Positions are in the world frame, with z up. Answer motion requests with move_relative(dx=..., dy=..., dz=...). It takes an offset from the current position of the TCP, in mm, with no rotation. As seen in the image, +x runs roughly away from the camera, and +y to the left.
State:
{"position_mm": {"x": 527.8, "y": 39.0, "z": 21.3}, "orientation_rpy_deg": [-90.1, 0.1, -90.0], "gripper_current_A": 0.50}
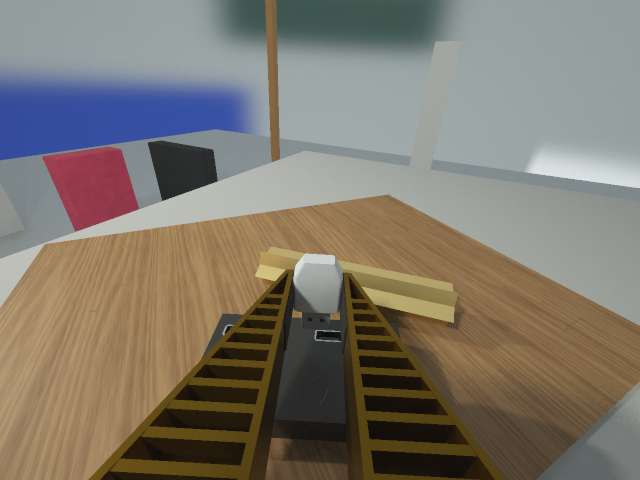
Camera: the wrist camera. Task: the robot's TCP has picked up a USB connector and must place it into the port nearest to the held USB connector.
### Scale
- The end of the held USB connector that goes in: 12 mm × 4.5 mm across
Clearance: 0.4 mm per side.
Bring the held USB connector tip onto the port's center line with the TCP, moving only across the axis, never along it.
move_relative(dx=7.0, dy=-7.0, dz=0.0)

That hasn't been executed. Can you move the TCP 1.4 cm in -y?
move_relative(dx=0.0, dy=-14.0, dz=0.0)
